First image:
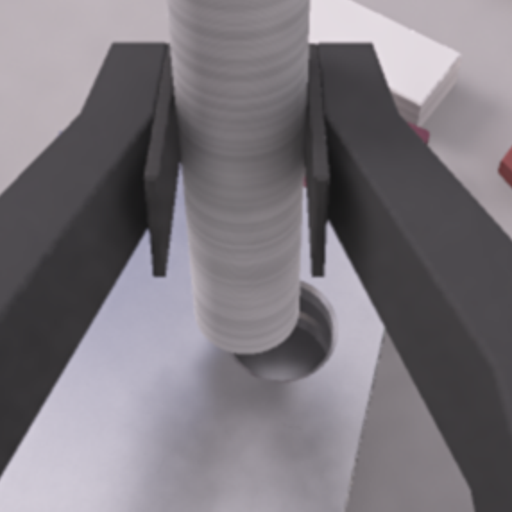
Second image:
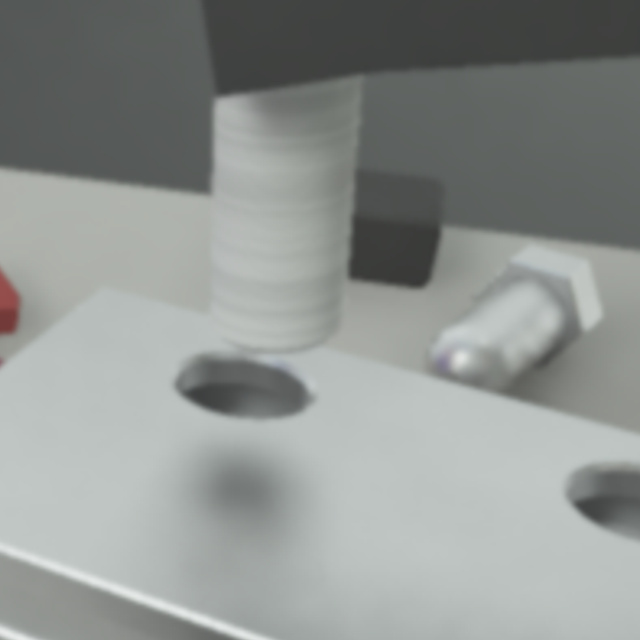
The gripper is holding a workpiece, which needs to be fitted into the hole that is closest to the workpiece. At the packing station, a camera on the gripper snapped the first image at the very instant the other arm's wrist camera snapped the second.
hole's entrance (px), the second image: (243, 384)
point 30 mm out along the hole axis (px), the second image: (271, 222)
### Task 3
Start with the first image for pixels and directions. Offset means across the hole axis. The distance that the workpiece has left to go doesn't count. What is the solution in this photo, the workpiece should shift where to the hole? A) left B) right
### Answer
B
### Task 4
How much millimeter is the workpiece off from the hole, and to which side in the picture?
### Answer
7.4 mm to the left
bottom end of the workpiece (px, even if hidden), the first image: (246, 313)
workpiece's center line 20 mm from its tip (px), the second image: (281, 217)
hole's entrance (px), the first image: (280, 327)
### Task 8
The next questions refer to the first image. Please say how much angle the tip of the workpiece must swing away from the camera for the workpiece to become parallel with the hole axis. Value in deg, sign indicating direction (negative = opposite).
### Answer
7.0
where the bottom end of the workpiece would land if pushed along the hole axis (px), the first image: (247, 344)
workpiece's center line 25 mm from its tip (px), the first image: (244, 238)
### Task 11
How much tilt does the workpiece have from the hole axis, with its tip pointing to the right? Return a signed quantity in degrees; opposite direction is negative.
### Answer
0.1
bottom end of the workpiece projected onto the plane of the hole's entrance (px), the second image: (261, 406)
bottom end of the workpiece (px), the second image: (275, 331)
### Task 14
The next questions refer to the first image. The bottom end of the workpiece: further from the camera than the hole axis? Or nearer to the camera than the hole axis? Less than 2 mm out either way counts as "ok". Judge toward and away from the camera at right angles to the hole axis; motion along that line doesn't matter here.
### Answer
nearer
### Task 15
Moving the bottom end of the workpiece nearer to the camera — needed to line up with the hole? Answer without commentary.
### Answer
no
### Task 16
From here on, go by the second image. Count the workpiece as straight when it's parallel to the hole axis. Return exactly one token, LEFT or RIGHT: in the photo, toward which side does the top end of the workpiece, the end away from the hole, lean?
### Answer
LEFT
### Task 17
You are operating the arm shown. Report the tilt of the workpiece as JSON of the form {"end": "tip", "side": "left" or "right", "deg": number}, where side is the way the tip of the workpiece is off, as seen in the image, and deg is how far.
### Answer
{"end": "tip", "side": "right", "deg": 7.0}
